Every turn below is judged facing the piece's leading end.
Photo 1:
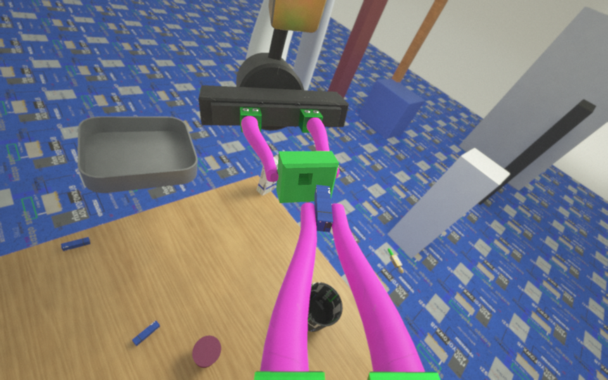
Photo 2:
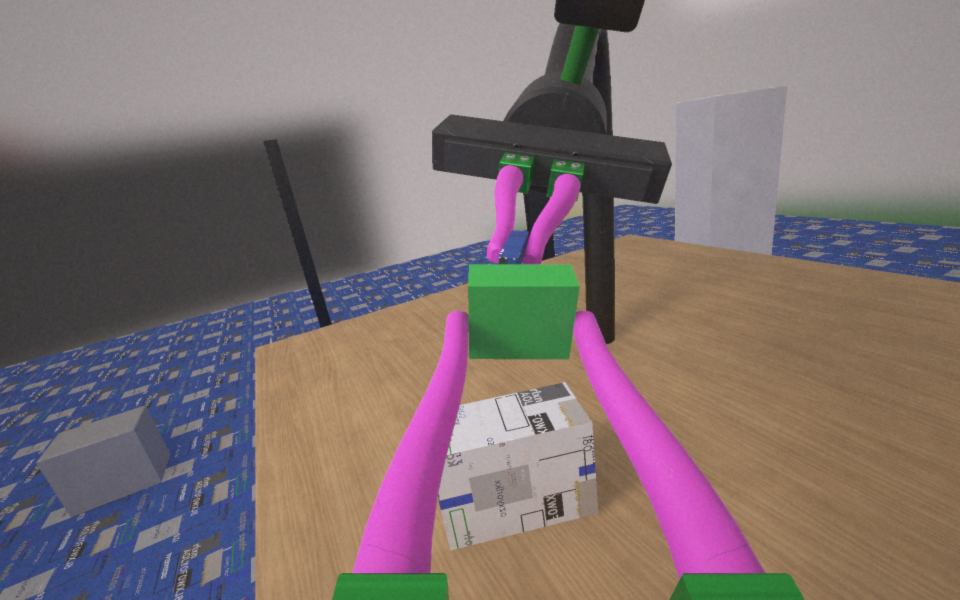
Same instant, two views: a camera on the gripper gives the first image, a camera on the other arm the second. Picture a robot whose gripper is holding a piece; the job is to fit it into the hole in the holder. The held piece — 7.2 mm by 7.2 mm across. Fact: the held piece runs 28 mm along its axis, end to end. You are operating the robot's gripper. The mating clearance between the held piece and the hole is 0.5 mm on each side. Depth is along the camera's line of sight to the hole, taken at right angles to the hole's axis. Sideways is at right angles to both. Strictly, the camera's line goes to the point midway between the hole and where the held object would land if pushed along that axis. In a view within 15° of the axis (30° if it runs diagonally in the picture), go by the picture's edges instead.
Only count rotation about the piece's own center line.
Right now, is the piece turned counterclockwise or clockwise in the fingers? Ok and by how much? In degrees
5.9 degrees counterclockwise
